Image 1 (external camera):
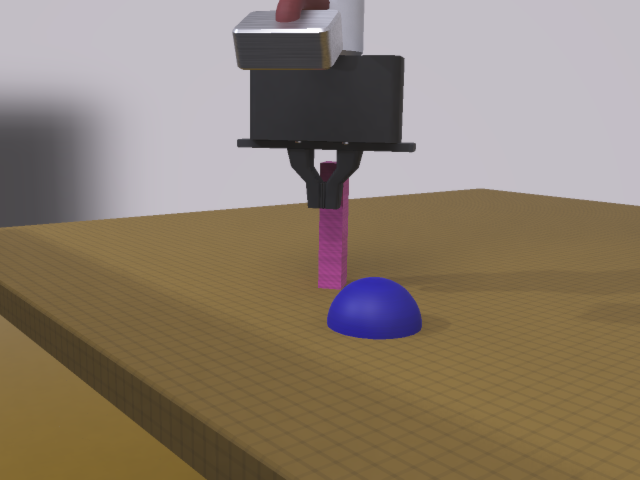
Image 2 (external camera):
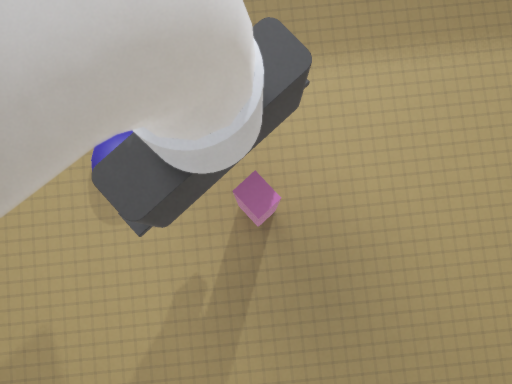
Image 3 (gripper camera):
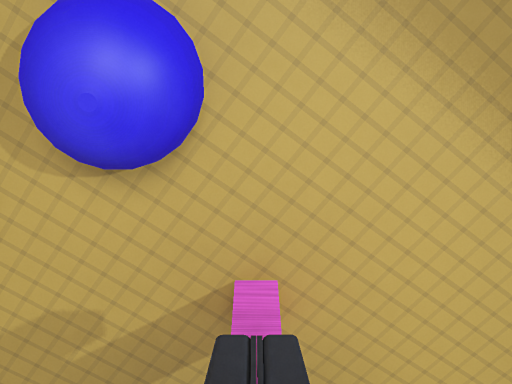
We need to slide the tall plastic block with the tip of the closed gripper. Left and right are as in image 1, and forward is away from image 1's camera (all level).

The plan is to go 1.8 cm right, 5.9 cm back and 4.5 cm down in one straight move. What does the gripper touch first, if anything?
The dome
